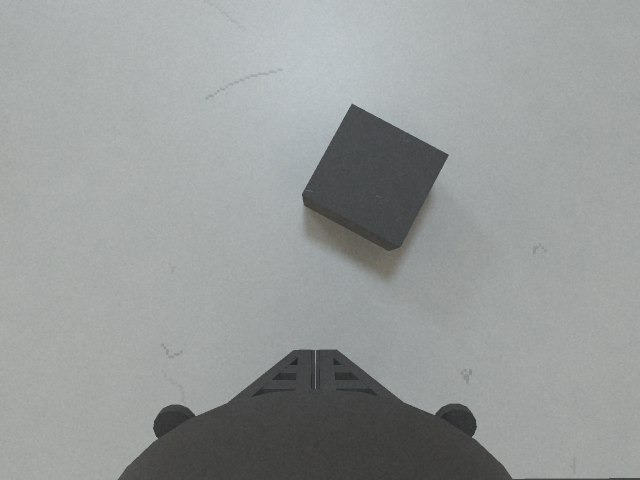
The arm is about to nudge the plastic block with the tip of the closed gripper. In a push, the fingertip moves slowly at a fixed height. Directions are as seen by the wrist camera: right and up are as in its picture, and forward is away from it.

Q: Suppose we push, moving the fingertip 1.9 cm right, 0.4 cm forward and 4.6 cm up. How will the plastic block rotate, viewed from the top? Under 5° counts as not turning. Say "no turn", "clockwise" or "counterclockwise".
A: counterclockwise

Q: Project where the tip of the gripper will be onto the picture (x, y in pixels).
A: [389, 182]

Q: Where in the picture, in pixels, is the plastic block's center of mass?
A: [371, 181]

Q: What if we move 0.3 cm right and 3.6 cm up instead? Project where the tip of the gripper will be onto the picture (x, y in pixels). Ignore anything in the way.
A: [329, 219]

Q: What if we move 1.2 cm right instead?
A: [363, 369]
